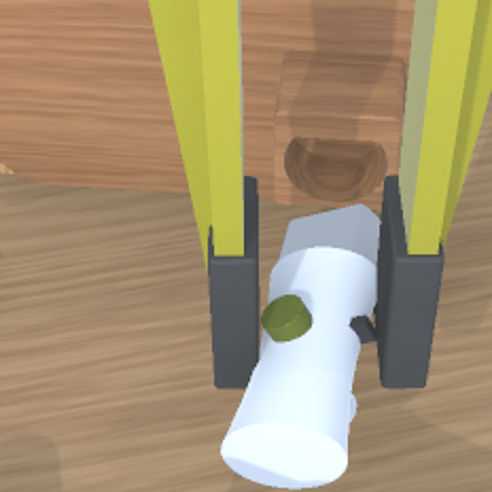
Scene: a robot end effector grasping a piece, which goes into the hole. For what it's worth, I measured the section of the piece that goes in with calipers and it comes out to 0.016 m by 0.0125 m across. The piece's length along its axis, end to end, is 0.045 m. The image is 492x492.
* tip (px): [337, 230]
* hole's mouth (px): [335, 164]
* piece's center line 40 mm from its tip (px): [290, 428]
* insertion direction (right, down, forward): [0.12, -0.70, 0.71]
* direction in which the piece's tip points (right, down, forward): [0.23, -0.69, 0.69]
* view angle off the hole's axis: 41°
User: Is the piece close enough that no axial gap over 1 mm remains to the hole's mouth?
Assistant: no
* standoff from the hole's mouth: 18.2 mm
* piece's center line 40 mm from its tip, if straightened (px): [321, 431]
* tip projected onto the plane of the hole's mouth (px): [343, 157]
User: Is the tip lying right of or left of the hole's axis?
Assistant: right
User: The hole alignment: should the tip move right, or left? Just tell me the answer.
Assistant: left
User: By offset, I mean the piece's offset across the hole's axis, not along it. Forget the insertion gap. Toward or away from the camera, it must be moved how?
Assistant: Away from the camera
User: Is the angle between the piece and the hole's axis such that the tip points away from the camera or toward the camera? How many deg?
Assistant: toward, 1°
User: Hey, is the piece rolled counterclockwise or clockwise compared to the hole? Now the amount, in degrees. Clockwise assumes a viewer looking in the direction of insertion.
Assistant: counterclockwise, 28°
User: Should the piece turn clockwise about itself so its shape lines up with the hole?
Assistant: yes
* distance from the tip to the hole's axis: 2.2 mm
